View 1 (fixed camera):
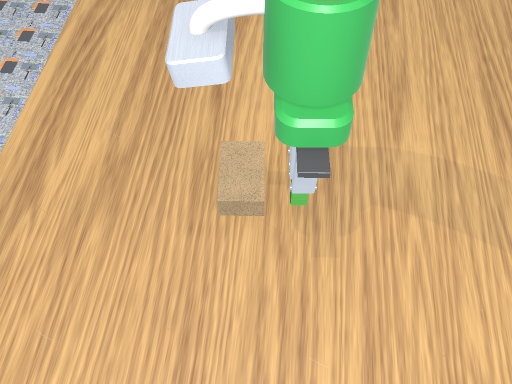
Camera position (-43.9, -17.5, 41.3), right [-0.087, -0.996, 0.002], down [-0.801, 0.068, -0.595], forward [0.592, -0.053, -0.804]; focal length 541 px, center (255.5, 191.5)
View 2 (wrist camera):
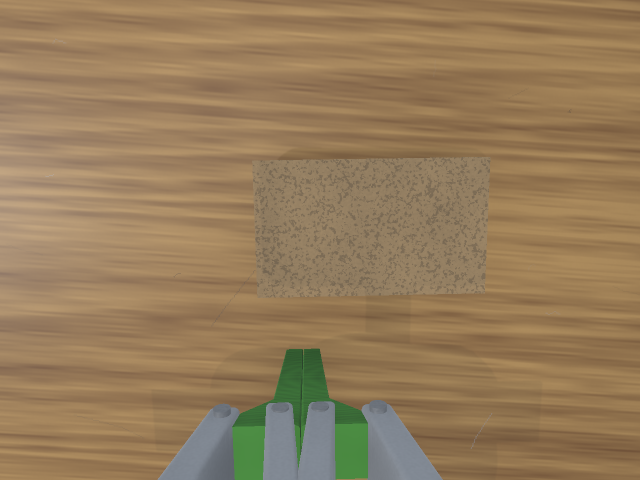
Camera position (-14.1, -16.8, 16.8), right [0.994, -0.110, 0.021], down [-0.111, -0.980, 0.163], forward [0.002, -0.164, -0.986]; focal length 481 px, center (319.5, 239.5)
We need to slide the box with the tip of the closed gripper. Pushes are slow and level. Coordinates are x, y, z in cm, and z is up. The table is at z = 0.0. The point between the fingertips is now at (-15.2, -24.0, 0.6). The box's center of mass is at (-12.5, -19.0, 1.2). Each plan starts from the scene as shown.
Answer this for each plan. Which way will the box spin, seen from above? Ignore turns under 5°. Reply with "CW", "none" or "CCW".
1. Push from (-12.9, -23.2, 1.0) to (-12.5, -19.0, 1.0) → none
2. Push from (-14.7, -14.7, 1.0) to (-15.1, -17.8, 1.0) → CCW
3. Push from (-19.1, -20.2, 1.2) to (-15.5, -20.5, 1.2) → CCW
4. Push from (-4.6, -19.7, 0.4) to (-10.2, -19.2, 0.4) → none
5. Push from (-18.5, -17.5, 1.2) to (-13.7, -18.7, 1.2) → none
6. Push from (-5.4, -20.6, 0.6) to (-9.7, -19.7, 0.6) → none
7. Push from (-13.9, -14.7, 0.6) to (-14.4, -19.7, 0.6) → CCW
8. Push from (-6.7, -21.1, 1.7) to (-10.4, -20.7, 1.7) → CW
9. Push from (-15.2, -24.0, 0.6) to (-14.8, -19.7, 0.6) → CW
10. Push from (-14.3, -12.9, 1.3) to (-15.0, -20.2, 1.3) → CCW
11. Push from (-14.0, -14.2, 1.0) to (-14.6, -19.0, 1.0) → CCW
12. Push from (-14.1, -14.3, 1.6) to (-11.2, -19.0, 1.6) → CW
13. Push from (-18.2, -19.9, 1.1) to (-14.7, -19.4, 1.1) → none
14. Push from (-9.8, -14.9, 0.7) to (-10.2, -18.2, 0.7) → CW
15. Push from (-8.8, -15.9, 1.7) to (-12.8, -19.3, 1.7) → CW
